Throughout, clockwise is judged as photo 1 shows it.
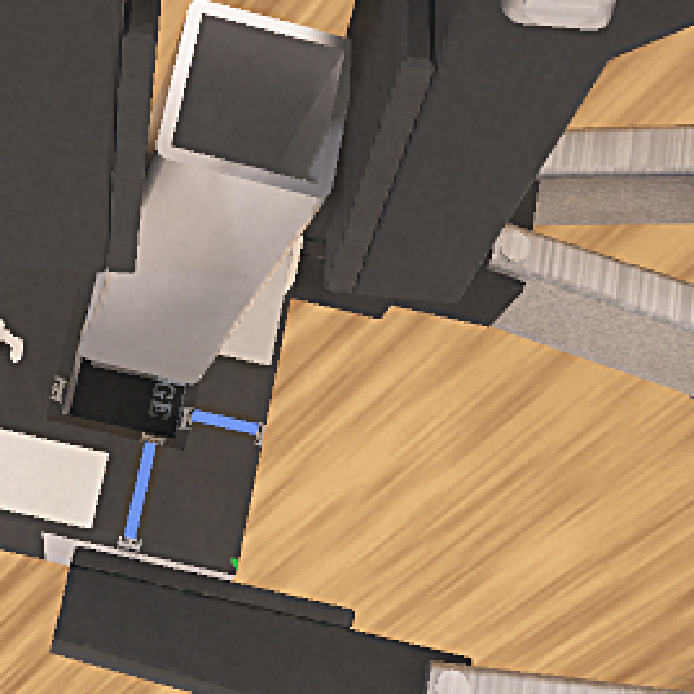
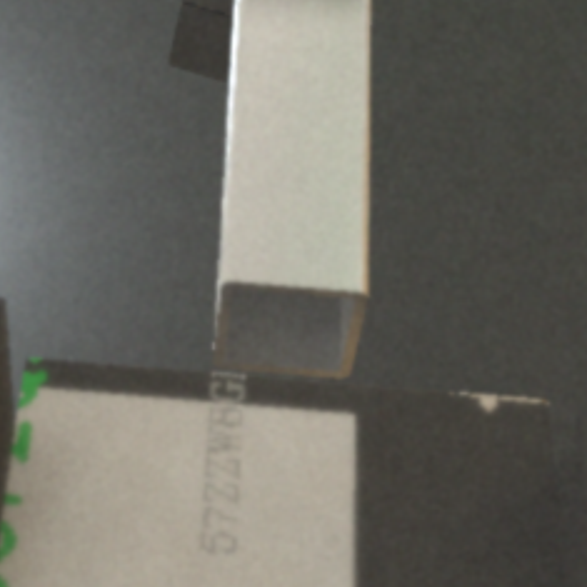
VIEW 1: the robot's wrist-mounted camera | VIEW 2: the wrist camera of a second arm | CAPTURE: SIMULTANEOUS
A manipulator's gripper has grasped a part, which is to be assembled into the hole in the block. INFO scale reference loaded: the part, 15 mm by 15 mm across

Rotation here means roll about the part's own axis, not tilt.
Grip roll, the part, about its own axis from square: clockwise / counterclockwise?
Clockwise

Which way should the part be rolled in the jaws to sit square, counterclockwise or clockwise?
Counterclockwise
